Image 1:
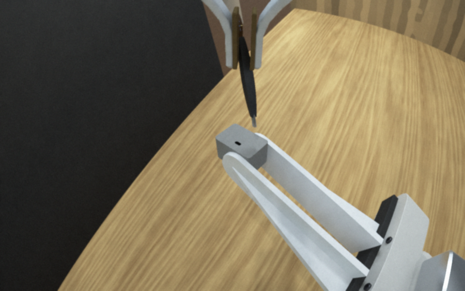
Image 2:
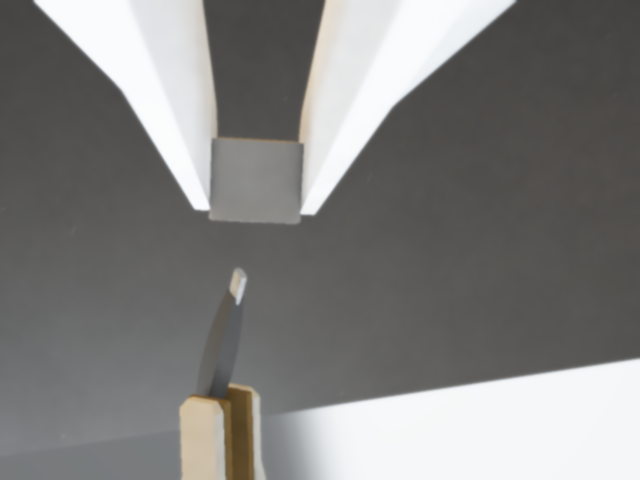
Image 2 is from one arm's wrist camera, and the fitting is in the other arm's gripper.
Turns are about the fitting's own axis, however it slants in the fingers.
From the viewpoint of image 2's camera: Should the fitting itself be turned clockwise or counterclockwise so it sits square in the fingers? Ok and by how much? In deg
Counterclockwise, 20°

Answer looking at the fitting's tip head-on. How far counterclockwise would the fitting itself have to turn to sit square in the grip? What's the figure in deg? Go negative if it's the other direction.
20

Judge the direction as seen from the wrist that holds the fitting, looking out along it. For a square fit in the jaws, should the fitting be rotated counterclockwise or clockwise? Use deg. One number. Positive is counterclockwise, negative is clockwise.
-20
